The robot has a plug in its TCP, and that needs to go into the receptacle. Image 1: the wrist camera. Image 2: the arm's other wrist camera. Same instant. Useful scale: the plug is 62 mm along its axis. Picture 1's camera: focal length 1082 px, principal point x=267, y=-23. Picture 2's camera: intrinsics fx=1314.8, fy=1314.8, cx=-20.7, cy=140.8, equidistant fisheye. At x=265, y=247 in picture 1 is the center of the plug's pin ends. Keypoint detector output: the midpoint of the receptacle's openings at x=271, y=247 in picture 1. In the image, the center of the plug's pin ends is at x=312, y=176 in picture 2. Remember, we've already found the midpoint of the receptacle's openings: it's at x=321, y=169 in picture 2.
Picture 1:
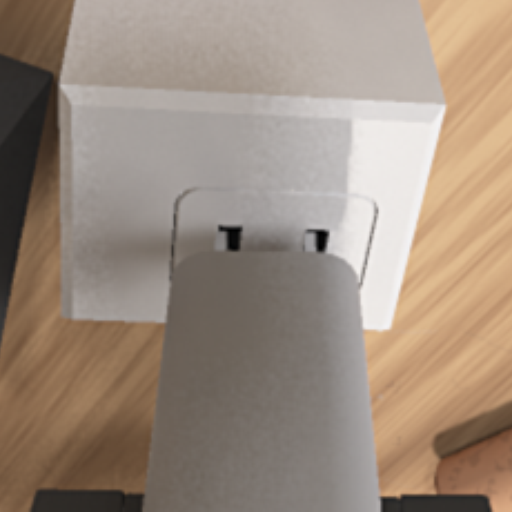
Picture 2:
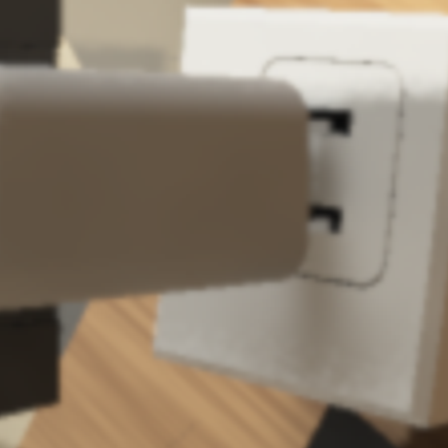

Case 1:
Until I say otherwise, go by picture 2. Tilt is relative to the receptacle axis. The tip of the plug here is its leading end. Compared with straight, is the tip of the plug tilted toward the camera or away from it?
The tip is tilted 7° toward the camera.
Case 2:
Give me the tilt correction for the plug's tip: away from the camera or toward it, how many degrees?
Away from the camera, 7°
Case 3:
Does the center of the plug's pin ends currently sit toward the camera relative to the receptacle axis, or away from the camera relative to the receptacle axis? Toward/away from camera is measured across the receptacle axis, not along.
away
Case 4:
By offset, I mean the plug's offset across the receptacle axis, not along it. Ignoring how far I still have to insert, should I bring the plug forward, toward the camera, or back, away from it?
I should bring it forward.
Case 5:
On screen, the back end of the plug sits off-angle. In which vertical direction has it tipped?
Down
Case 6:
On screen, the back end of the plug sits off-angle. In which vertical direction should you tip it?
Up
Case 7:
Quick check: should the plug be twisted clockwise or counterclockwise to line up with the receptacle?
clockwise
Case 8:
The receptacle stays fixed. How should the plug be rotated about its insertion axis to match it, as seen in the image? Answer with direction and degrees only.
clockwise 5 degrees
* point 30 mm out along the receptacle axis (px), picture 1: x=280, y=433
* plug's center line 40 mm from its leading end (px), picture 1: x=262, y=489
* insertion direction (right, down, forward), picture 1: [-0.03, -0.56, 0.83]
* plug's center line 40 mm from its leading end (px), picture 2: x=76, y=182
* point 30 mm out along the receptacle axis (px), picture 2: x=175, y=162
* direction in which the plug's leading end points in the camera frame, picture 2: [0.82, 0.00, 0.57]
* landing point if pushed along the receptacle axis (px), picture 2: x=315, y=176
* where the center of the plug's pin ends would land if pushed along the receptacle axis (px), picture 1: x=265, y=243
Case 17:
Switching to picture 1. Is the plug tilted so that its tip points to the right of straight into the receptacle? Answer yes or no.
yes
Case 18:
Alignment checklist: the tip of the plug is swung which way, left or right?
right
